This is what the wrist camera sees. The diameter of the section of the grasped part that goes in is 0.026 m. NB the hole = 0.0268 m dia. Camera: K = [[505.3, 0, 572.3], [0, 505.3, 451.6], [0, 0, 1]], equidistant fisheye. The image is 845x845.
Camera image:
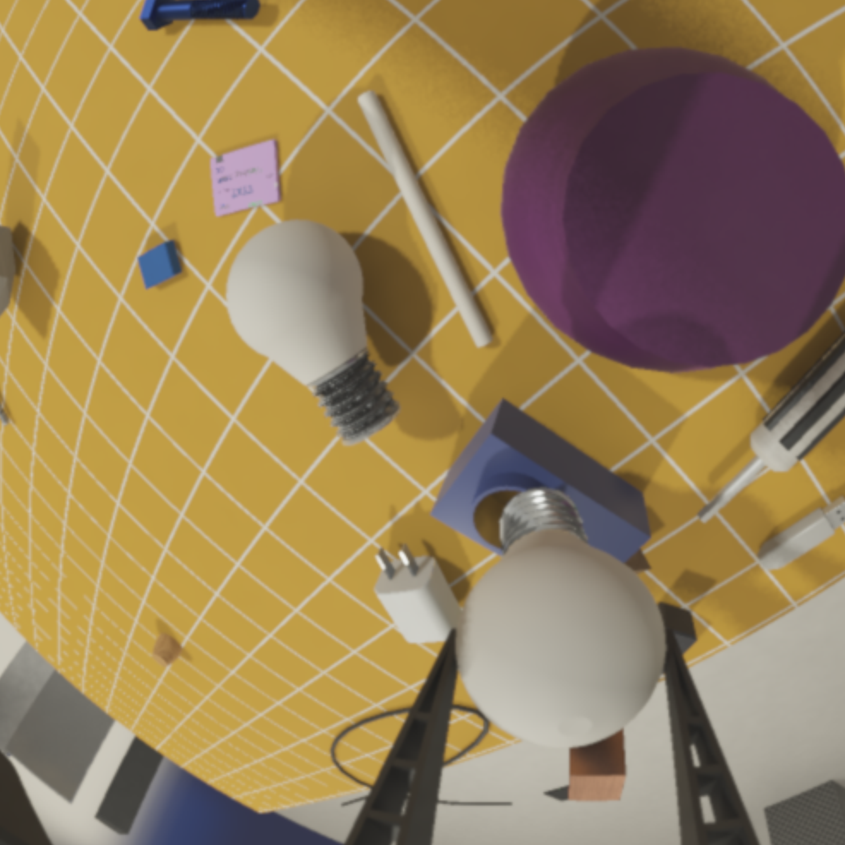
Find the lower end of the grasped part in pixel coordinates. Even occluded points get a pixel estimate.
[540, 521]
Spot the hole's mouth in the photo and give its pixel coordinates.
[511, 522]
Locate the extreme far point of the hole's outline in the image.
[507, 550]
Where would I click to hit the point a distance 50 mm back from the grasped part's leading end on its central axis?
[557, 628]
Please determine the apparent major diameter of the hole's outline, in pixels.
78 px
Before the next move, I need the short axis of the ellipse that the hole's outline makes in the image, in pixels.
61 px
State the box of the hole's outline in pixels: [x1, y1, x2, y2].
[473, 489, 550, 551]
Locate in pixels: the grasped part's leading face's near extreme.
[545, 489]
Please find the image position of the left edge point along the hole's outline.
[473, 515]
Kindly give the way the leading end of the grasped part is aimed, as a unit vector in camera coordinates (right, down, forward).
[-0.14, -0.39, 0.91]
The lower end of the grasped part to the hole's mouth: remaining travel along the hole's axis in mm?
8.5 mm
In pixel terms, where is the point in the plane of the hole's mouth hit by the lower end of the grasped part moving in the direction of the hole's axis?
[542, 506]
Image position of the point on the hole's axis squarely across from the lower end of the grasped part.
[508, 537]
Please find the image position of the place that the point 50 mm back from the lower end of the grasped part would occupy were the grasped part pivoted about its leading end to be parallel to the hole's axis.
[527, 644]
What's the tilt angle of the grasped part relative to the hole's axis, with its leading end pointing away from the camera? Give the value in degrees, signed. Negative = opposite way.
7.4
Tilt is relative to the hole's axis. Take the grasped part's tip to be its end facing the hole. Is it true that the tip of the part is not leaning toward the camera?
Yes
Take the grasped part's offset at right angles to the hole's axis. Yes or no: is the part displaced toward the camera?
Yes
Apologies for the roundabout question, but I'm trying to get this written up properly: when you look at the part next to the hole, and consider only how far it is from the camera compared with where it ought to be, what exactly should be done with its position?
Move it farther from the camera
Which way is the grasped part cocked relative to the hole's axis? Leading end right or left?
left
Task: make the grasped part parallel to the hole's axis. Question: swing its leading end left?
no
